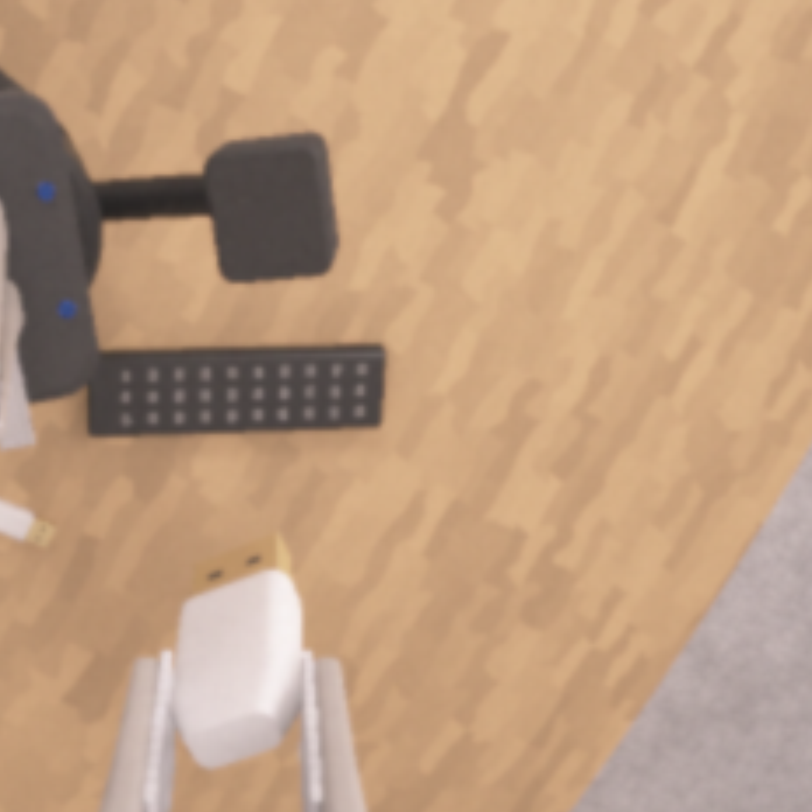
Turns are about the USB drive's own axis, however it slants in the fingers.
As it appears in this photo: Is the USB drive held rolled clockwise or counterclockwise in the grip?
Counterclockwise
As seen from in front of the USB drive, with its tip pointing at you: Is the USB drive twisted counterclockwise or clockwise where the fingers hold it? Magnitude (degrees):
Clockwise, 23.7°
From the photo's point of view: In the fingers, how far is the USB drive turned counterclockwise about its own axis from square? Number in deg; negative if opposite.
23.7
